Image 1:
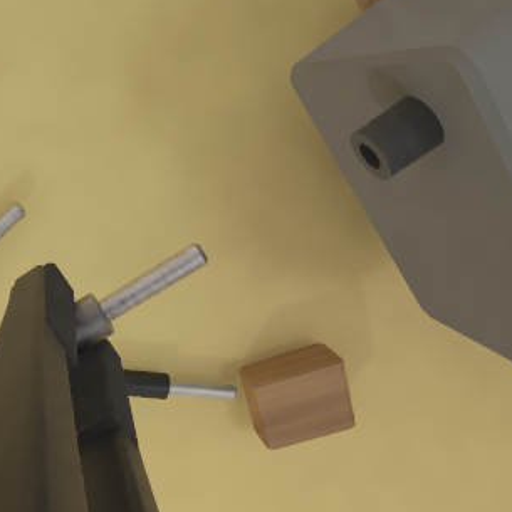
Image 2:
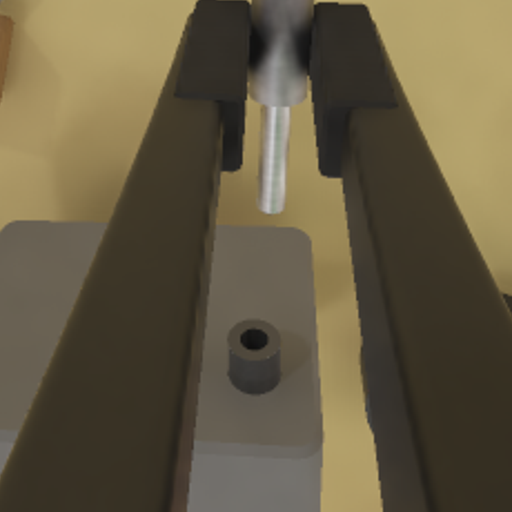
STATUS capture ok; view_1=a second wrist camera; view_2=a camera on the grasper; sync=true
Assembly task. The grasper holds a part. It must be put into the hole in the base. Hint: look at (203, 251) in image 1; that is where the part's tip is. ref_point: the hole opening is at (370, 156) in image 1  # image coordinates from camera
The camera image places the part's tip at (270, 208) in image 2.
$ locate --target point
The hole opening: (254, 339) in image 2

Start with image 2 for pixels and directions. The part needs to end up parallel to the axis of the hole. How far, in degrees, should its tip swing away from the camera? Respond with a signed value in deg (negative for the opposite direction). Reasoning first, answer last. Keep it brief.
If it were straight, the part would be seen about 52° from end-on
It's seen about 55° from end-on
Its rear end leans 55 - 52 = 3° away from the camera, so its tip points towards the camera
Answer: +3
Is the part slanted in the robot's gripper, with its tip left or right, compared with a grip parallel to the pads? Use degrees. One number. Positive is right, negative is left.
0
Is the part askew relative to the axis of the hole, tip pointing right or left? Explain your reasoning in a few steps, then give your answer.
Tip at (270, 208)
20 mm back along its center line: (278, 79)
If it were straight, that would be at (270, 83)
The difference has a component of 7.9 px right
At about 7.87 px/mm, that's 7.9 / 7.87 = 1.0 mm
Its rear end leans asin(1.0 / 20) = 3° that way, so its tip points left
Answer: left
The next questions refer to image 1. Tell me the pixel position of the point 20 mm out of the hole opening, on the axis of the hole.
(244, 242)
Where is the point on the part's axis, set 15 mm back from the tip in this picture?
(118, 303)
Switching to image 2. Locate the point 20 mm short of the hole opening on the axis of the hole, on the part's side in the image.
(252, 238)
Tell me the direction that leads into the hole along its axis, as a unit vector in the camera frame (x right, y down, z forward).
[0.06, 0.88, 0.47]
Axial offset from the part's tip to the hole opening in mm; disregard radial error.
25.5 mm
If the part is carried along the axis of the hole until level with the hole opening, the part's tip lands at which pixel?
(270, 340)
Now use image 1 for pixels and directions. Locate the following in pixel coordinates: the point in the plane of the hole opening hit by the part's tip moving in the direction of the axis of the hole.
(362, 141)
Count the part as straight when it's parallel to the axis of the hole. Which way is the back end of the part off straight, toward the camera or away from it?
Away from the camera, by 2°.
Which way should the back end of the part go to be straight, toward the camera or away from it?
Toward the camera, by 2°.
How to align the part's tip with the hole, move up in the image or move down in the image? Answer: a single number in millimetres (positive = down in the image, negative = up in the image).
+2.4
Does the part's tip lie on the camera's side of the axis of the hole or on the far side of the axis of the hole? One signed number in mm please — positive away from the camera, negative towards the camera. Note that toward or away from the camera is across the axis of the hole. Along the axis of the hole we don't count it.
-0.9
